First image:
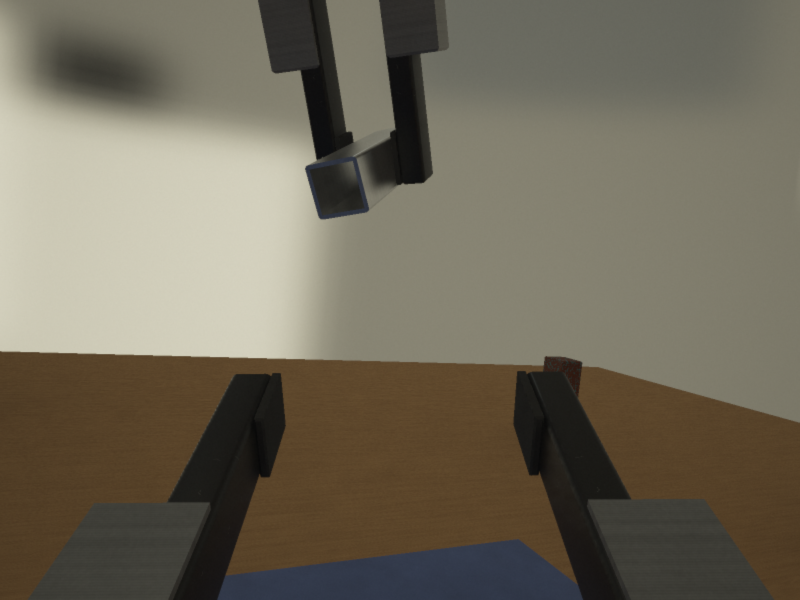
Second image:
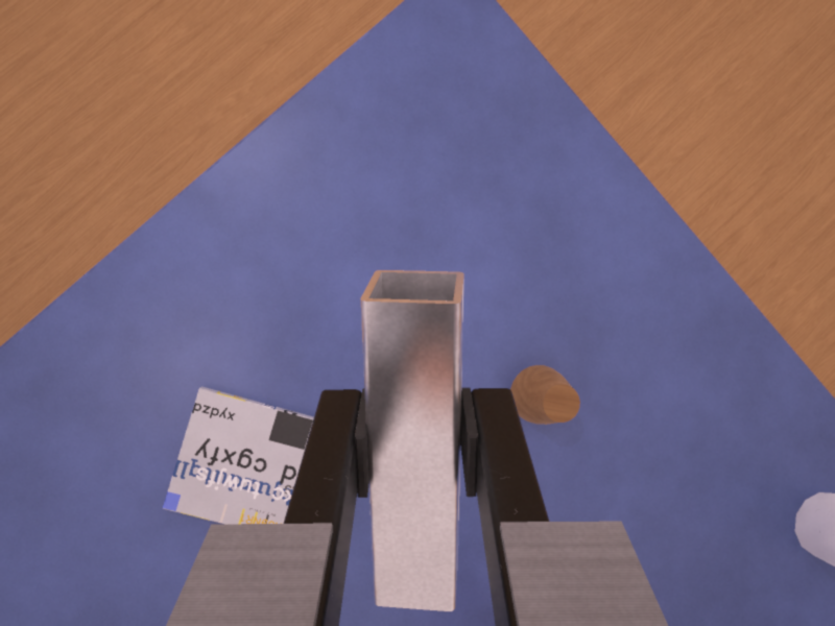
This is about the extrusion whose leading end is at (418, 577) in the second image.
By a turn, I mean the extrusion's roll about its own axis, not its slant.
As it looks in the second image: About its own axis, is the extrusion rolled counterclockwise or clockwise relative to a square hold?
clockwise
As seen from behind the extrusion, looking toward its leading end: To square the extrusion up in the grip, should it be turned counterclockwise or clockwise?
counterclockwise
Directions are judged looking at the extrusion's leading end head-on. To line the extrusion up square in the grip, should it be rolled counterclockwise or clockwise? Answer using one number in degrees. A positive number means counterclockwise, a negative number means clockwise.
-6
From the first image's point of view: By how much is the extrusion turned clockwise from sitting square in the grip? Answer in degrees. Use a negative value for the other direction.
-6
